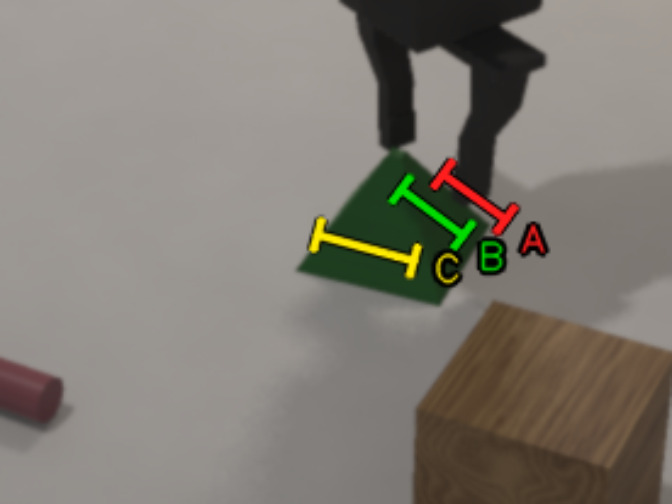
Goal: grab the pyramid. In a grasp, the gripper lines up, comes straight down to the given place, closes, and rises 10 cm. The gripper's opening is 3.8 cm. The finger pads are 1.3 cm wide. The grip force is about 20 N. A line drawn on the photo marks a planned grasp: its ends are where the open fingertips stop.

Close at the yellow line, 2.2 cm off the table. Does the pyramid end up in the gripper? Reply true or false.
false
